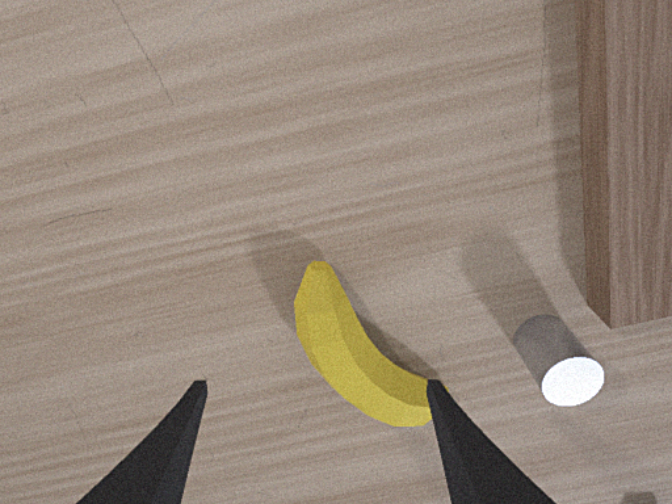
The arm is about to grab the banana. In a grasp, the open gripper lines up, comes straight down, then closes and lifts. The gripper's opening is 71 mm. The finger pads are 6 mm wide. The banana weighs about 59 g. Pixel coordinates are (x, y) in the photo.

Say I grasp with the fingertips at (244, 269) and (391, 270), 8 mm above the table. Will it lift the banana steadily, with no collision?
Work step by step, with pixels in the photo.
Way in: clear.
The fingers overlap it by 5 mm from their tips.
They meet a corner or a slope.
That's too steep for friction to hold.
Answer: No.
